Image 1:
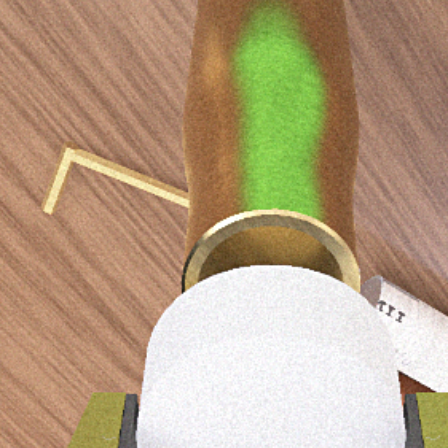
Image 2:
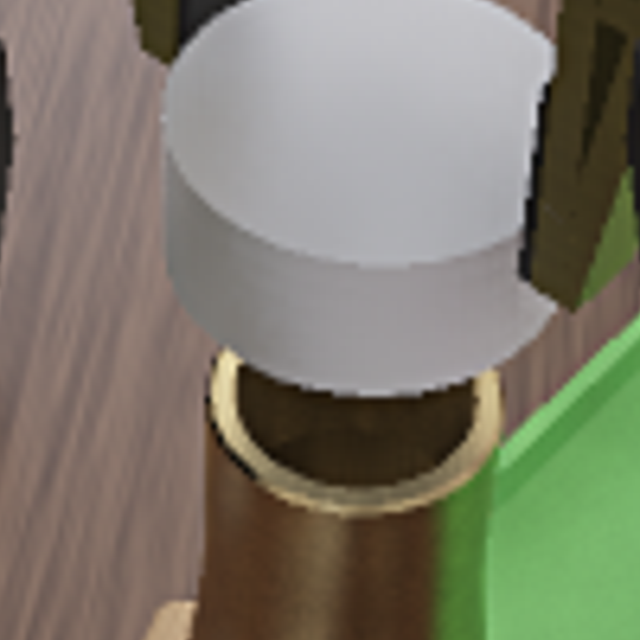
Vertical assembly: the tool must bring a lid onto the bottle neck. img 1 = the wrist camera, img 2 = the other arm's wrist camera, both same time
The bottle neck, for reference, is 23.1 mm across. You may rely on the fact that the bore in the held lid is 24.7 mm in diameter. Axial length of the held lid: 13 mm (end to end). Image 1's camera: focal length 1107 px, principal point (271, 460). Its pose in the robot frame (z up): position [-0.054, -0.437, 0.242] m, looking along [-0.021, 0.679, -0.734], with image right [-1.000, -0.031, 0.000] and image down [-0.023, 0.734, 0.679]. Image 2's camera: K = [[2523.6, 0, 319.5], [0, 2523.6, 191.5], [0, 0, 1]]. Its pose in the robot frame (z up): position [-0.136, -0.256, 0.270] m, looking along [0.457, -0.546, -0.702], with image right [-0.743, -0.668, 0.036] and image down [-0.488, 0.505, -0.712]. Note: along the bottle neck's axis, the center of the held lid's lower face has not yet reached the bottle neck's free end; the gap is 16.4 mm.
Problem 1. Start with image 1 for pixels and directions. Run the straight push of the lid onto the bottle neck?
Yes. It's lined up and straight, so guide it straight on.
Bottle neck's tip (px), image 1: (270, 290)
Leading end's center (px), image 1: (271, 369)
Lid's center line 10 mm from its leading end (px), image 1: (271, 424)
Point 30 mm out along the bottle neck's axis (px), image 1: (270, 445)
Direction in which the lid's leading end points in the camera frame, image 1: [0.00, -0.68, 0.73]
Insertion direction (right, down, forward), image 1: [0.00, -0.68, 0.73]
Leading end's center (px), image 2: (365, 244)
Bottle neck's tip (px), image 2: (356, 392)
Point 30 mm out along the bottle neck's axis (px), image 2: (376, 105)
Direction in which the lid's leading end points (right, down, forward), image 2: [-0.04, 0.71, 0.70]
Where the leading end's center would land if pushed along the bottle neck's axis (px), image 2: (355, 393)
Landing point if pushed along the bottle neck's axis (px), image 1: (271, 290)
